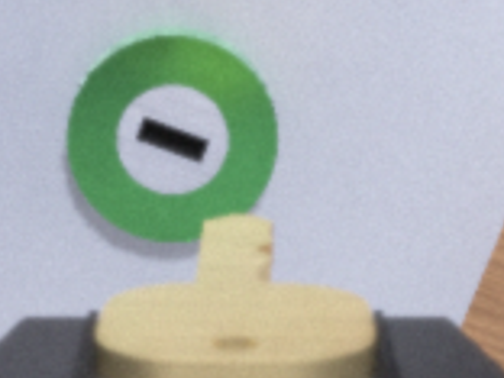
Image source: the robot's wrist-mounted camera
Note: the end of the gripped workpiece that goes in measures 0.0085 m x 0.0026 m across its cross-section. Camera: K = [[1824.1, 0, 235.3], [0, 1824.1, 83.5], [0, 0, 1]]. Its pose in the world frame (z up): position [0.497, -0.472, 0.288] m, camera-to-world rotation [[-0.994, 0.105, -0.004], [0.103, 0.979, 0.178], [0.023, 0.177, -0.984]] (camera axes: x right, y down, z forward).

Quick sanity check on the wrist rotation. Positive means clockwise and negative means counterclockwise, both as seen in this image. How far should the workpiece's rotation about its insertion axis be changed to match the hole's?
21°

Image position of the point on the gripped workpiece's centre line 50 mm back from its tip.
(234, 367)

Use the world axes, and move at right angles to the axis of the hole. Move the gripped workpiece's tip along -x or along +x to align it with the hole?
+x

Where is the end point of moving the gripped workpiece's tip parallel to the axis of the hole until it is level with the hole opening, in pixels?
(236, 157)

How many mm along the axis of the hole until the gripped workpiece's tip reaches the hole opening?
Unclear from nearly end-on: roughly 28 to 53 mm. A side view would settle it.

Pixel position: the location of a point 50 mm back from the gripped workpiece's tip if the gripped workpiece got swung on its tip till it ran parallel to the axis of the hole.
(258, 376)

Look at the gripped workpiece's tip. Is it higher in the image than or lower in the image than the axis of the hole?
Lower

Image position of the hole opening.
(172, 140)

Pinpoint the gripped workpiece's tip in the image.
(243, 226)

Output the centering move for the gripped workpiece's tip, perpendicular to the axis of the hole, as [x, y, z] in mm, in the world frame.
[8.0, -3.2, 0.0]

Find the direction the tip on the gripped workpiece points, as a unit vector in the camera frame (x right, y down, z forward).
[0.02, -0.16, 0.99]

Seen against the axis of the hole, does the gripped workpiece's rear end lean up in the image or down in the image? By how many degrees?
Up, 1 deg

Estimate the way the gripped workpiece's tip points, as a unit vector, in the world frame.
[-0.04, 0.02, -1.00]

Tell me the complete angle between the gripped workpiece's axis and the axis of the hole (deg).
3 deg
